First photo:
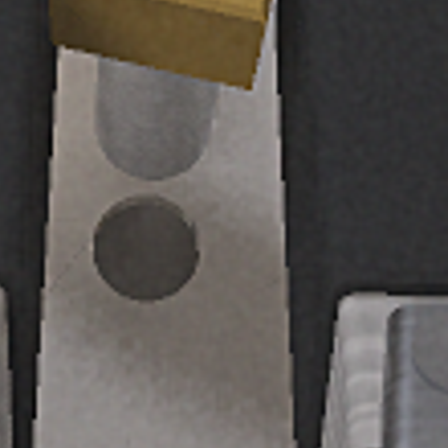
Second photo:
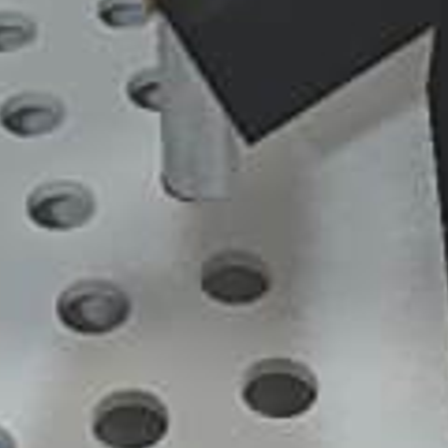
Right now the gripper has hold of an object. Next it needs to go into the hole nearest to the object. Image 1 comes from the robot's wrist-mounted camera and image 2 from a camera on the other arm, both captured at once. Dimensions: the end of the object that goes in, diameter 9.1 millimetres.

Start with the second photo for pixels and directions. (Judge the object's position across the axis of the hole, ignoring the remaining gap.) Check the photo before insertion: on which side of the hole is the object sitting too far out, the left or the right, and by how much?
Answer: The left, 4.2 mm
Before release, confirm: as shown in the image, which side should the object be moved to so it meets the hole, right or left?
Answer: Right
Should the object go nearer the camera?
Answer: No
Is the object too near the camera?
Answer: Yes
